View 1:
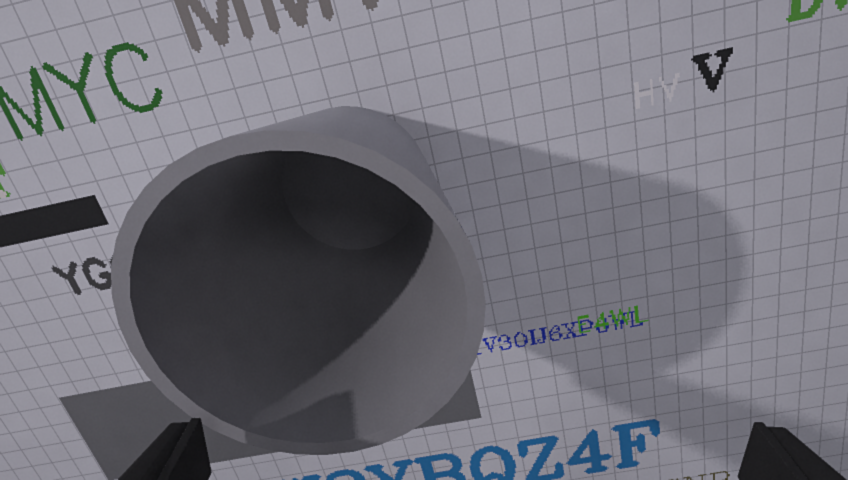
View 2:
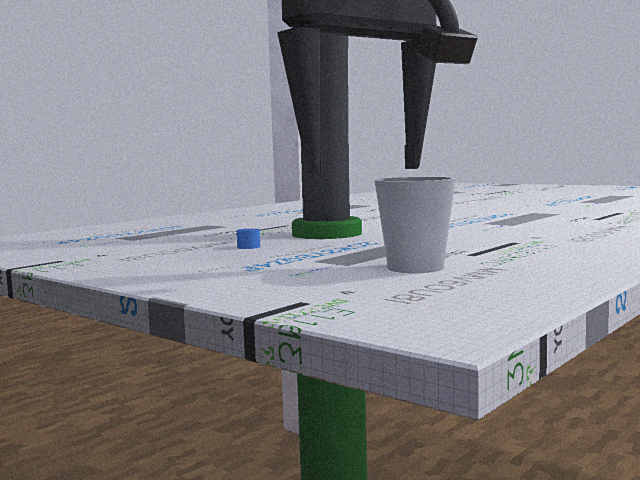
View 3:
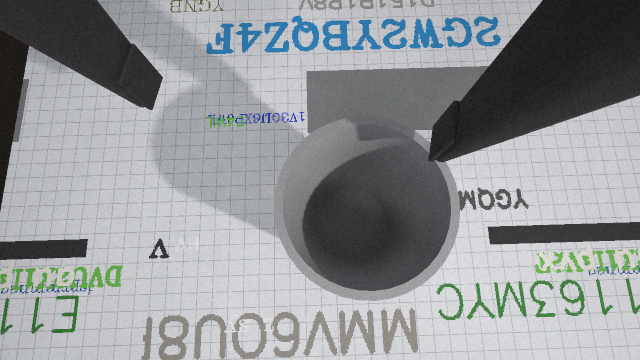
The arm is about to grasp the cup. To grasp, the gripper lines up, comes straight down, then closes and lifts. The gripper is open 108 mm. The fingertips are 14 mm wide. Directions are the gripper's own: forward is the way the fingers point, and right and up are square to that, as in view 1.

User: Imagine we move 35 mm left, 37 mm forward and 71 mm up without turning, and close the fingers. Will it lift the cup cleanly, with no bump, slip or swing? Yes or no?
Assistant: No

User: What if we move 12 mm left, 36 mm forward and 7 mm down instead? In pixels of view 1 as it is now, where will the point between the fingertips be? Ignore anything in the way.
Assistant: (417, 366)

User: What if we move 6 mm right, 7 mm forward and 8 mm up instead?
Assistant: (502, 392)
